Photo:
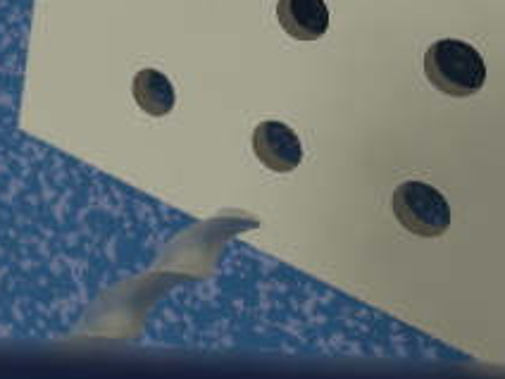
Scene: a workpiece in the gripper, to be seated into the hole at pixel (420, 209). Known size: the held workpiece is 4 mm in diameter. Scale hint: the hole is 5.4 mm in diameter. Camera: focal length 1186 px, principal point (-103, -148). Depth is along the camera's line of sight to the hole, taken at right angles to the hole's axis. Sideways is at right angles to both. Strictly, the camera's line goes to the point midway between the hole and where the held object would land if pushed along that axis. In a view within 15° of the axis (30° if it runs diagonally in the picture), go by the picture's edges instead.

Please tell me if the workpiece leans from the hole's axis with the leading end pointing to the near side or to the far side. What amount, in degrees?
Near side, 3°
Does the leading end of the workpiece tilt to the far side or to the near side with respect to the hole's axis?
Near side
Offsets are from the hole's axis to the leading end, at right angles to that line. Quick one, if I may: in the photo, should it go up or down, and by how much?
Down, 8.8 mm
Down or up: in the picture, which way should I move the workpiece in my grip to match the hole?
down
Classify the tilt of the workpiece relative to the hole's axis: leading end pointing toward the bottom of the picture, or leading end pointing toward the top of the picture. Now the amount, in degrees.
Up, 1°
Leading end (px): (238, 218)
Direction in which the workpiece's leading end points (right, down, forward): [0.69, -0.19, 0.69]
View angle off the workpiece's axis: 40°
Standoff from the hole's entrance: 22.5 mm
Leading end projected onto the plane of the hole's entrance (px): (349, 135)
